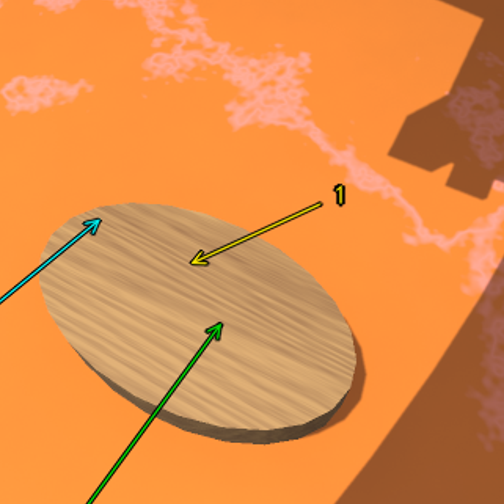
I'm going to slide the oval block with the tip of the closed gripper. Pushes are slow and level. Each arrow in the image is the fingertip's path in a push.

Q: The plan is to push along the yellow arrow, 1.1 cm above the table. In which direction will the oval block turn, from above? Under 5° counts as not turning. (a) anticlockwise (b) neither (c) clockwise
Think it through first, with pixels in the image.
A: The push goes from (320, 204) to (192, 262).
In the image, it goes mostly left.
The center of mass is at (195, 319).
The push's line passes above the center of mass.
Pushing left, above the center of mass, turns it counterclockwise.
Answer: a
